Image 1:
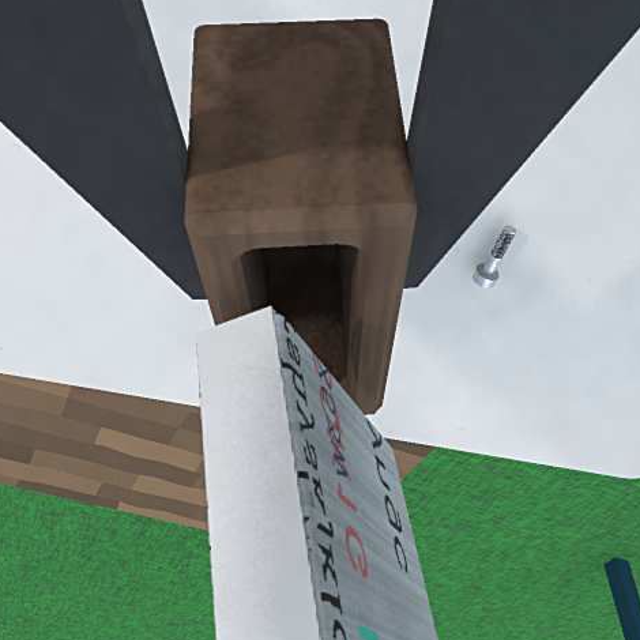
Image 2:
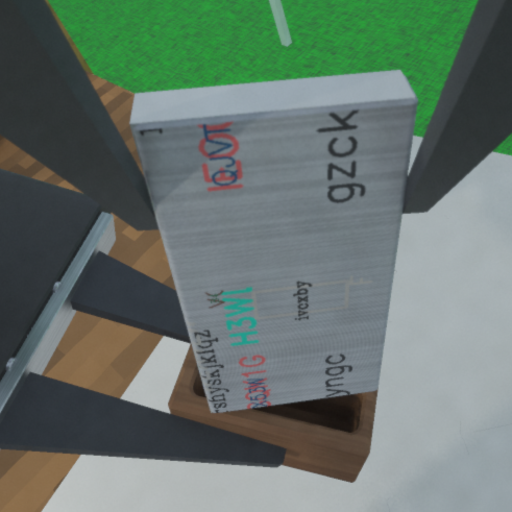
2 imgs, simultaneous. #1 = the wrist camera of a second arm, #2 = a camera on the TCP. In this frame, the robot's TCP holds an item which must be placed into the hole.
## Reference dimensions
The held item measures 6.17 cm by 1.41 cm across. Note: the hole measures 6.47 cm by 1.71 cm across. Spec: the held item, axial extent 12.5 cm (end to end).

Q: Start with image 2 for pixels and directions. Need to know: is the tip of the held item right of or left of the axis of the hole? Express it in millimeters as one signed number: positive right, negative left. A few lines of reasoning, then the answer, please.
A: Tip at [293, 385], hole at [278, 390]
Gap along the axis ≈ 7.5 mm
Pushed straight in, it lands at [292, 393]
Its miss has a component of 14.8 px right
Scale that way ≈ 2.61 px/mm
Offset = 14.8 / 2.61 = 5.7 mm
=> 5.7

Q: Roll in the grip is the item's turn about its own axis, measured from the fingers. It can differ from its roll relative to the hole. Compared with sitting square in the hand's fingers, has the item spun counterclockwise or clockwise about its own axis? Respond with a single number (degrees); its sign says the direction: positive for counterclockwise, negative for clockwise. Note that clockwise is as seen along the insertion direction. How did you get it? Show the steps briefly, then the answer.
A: Across its tip, its midline runs from [212, 396] to [373, 374]
Square in the fingers, that would run from [212, 391] to [374, 379]
So it's rolled about 4° counterclockwise
=> 4

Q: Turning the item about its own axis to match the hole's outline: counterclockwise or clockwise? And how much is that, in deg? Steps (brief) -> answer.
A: Across its tip, its midline runs from [212, 396] to [373, 374]
Matched to the hole, that would run from [216, 371] to [375, 400]
So it's rolled about 20° counterclockwise
=> 20° clockwise

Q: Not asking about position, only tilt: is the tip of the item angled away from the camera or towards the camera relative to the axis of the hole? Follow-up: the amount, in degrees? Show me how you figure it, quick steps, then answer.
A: If it were straight, the item would be seen about 22° from end-on
It's seen about 29° from end-on
Its back end leans 29 - 22 = 7° away from the camera, so its tip points towards the camera
=> 7° towards

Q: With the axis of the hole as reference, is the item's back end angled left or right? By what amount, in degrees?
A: 5° left

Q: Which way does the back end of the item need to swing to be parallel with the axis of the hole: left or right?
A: right
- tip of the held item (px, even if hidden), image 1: [310, 401]
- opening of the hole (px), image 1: [305, 349]
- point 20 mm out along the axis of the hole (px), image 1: [311, 460]
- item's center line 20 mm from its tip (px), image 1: [328, 509]
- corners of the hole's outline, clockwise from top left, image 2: [204, 351], [364, 389], [358, 433], [189, 392]
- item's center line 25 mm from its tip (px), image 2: [291, 348]
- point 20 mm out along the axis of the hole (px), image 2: [279, 369]
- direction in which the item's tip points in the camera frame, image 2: [0.02, 0.74, 0.67]
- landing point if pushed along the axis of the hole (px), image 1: [308, 362]
